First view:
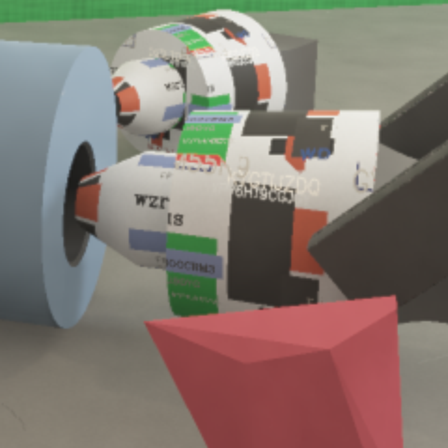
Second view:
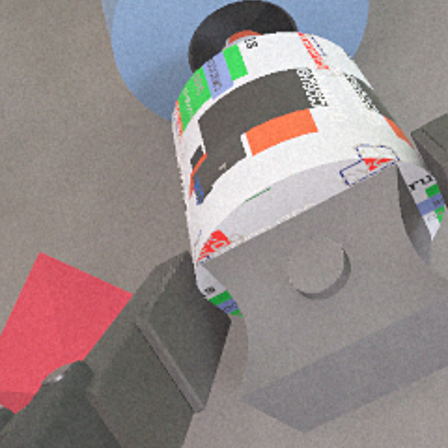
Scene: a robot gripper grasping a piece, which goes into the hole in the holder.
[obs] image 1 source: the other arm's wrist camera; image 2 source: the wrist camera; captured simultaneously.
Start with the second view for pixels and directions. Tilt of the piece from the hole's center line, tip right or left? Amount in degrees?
right, 0.3°

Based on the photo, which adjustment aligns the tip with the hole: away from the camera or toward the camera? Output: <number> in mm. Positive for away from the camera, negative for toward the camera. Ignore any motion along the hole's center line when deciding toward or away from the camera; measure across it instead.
1

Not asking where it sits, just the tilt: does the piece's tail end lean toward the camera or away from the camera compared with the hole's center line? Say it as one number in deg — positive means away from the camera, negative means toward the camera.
-0.3
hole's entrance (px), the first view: (80, 203)
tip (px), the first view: (82, 201)
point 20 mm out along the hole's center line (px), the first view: (160, 212)
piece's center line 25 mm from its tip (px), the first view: (183, 212)
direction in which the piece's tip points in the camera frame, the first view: [-0.95, -0.06, 0.31]
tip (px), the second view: (244, 49)
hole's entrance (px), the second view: (244, 49)
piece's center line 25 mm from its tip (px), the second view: (269, 112)
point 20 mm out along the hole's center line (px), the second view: (265, 98)
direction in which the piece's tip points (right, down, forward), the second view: [-0.31, -0.77, 0.56]
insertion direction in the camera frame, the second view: [-0.32, -0.77, 0.55]
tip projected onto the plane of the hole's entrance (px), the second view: (243, 48)
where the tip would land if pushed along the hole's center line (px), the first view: (80, 201)

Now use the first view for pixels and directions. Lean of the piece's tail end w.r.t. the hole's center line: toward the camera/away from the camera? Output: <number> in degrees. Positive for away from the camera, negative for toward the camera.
-0.3
